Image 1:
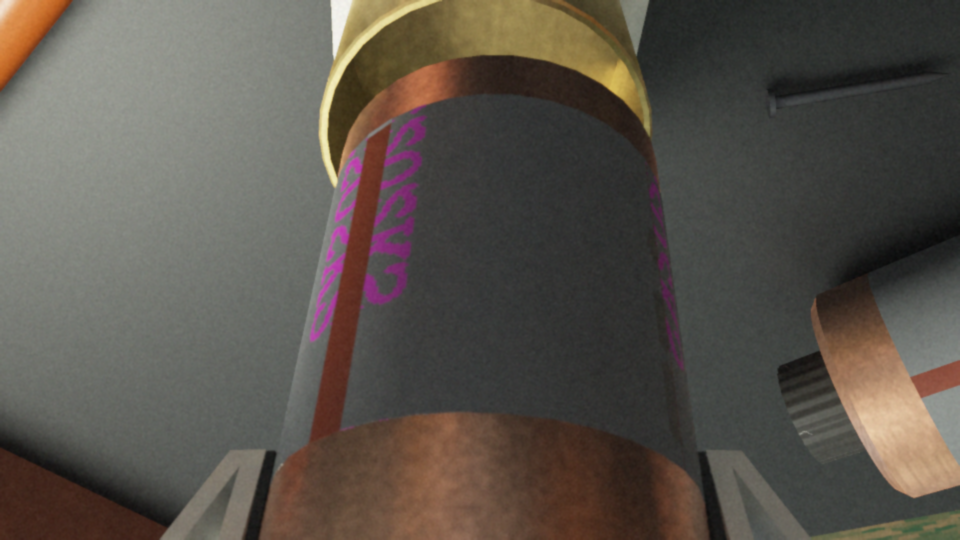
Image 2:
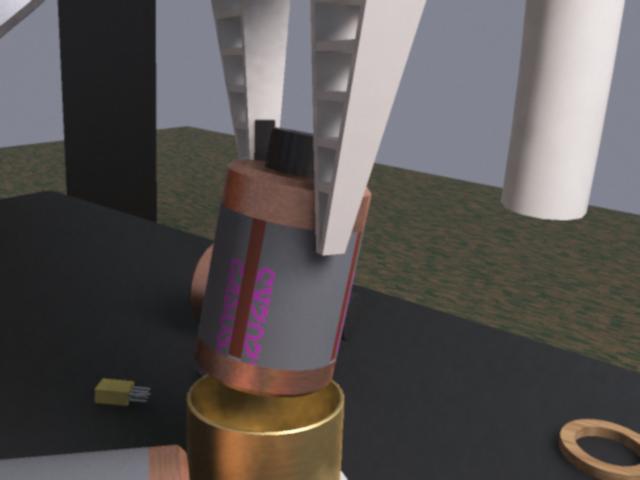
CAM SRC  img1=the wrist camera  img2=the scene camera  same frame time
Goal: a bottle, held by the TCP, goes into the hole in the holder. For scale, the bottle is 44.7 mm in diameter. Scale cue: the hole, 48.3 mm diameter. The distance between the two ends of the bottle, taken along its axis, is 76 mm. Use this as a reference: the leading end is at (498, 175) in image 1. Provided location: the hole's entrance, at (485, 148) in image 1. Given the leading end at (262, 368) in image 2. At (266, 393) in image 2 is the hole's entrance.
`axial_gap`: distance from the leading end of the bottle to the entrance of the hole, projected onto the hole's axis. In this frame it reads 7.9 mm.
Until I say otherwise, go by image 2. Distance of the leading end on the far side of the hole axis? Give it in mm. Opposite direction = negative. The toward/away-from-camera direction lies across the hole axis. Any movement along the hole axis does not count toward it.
1.5

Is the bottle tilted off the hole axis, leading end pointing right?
no

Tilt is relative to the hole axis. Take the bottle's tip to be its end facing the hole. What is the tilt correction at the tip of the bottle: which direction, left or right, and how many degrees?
Right, 9°

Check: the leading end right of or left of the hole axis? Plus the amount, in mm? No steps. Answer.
left, 1.2 mm

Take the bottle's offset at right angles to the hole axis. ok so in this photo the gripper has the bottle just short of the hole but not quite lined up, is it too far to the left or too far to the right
too far to the left

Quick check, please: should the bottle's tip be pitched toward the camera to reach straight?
No

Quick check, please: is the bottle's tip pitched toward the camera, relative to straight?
Yes
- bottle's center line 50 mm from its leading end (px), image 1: (486, 504)
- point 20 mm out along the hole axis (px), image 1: (485, 230)
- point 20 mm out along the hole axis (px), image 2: (267, 335)
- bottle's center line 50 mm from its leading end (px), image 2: (292, 219)
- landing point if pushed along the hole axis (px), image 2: (262, 391)
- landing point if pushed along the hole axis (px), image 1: (497, 145)

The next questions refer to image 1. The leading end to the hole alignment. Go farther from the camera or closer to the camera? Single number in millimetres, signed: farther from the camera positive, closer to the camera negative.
0.5
